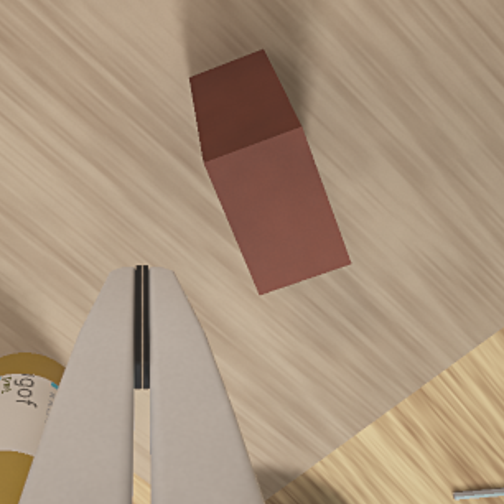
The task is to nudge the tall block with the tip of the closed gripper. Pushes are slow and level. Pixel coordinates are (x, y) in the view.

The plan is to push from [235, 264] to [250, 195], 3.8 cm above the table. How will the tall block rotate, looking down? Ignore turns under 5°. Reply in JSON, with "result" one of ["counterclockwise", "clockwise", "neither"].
{"result": "neither"}
